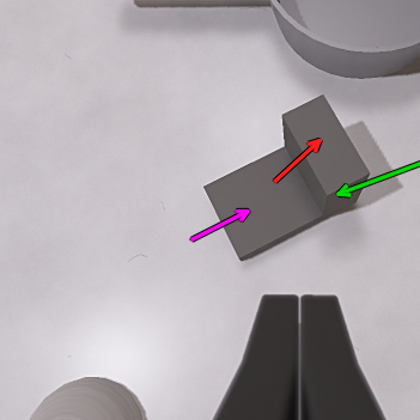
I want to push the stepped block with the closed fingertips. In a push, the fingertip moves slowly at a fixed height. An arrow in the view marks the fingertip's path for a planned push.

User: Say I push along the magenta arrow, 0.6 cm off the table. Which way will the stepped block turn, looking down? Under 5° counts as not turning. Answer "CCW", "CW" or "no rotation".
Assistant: no rotation
